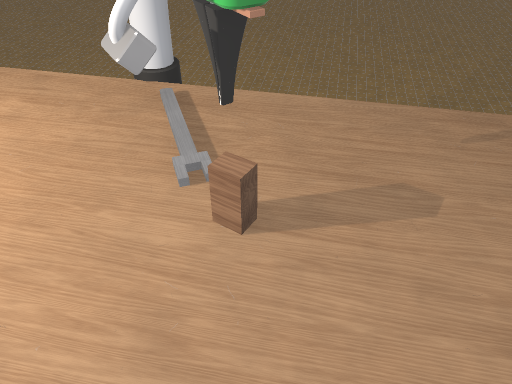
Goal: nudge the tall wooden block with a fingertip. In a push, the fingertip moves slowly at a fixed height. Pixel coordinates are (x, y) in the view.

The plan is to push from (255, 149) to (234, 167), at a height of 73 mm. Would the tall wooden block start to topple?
Yes
